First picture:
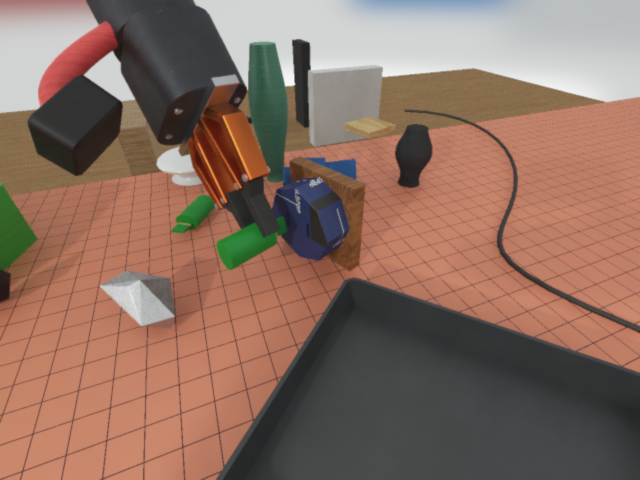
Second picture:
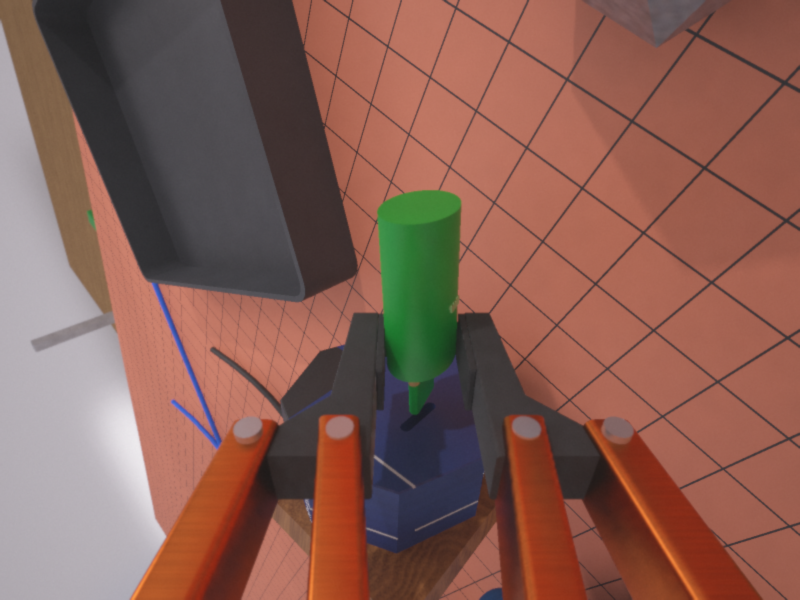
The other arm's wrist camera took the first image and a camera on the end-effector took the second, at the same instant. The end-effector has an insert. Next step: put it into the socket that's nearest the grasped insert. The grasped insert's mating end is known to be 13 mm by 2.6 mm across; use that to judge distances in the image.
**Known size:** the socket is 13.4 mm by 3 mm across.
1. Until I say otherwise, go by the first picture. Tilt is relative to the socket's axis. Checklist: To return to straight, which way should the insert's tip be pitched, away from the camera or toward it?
The tip should be pitched 3° toward the camera.
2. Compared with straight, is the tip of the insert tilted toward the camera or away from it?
The tip is tilted 3° away from the camera.
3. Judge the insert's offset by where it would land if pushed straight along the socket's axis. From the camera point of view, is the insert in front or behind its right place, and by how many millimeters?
Behind, 0.9 mm
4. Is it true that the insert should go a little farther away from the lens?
No
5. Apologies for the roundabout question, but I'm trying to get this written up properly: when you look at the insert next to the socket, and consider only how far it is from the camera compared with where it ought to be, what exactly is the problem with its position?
It's too far from the camera
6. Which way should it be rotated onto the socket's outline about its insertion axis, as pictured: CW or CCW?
CW
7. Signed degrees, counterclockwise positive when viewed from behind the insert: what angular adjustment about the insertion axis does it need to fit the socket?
-16
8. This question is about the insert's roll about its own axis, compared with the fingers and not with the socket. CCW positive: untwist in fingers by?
+25°
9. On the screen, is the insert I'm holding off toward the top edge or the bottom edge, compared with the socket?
bottom
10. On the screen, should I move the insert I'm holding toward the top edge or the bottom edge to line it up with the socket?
top
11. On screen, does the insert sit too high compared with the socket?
No
